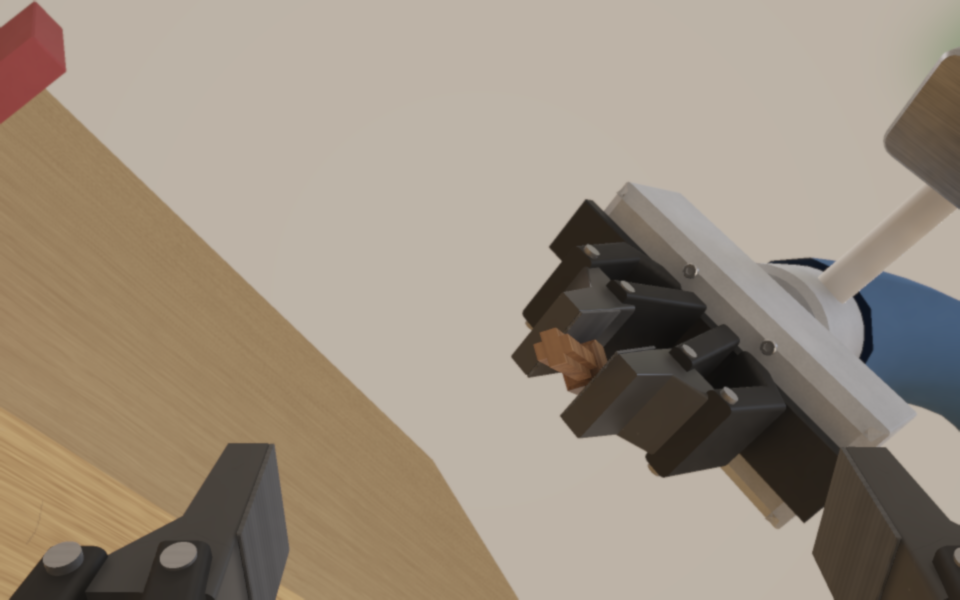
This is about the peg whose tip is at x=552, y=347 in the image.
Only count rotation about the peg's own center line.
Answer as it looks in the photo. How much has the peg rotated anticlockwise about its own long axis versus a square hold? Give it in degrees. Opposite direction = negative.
-25

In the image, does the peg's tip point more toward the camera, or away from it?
toward

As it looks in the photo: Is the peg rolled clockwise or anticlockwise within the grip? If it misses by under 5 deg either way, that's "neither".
clockwise
